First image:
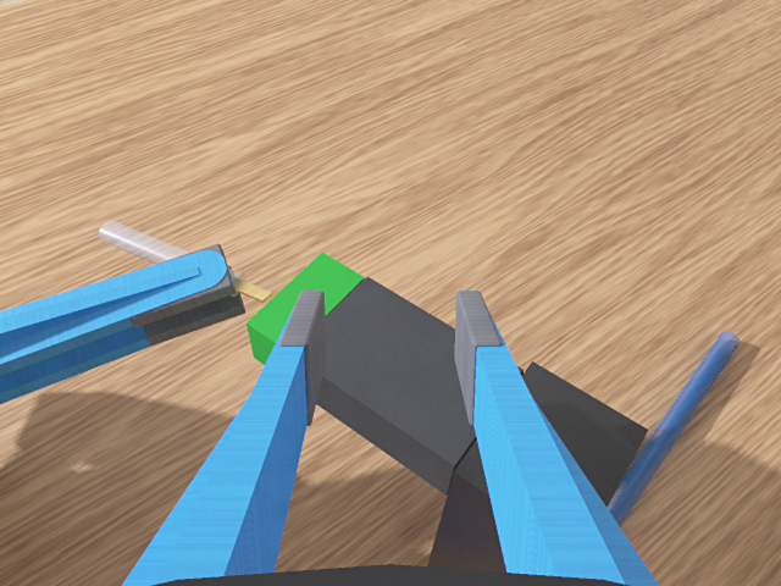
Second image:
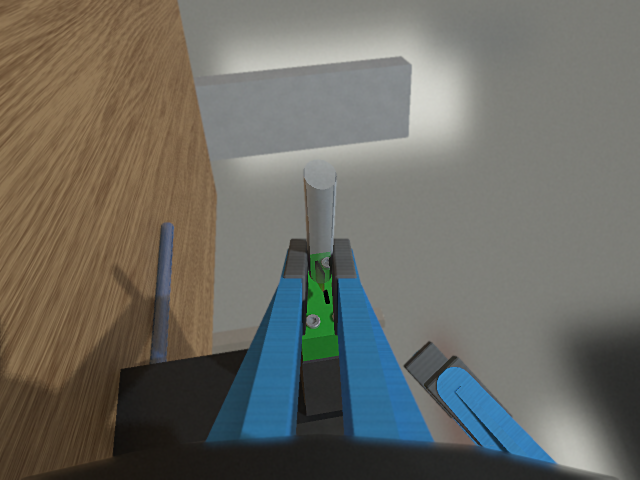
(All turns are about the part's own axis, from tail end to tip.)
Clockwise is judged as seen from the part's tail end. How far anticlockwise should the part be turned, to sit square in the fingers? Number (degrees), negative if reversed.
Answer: -27

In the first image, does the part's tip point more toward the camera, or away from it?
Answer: toward

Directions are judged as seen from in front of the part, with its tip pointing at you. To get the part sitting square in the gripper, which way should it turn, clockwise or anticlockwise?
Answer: anticlockwise

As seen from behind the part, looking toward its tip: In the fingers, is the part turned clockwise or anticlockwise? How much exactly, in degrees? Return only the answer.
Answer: 27° anticlockwise
